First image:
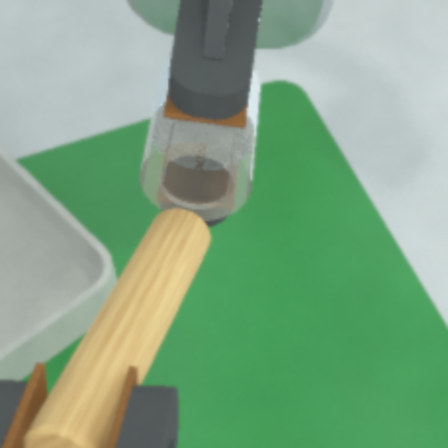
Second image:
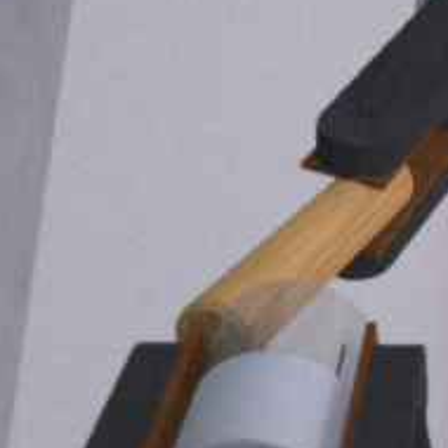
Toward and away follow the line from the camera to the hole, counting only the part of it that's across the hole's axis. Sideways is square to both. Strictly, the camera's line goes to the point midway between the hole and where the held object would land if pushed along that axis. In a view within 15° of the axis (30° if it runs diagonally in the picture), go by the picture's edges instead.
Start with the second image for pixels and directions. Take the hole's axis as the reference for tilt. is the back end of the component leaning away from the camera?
yes

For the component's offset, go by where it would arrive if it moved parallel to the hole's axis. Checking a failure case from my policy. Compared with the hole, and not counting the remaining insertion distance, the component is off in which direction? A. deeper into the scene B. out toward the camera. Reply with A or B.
A

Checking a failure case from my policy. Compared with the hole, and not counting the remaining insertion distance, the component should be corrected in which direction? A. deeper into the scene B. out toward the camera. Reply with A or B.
B

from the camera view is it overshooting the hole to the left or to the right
to the left

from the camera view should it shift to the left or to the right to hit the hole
to the right

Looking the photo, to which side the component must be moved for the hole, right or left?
Right

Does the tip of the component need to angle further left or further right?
Further right

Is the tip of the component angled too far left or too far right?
Too far left

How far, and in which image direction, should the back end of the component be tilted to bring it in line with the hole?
17° to the left
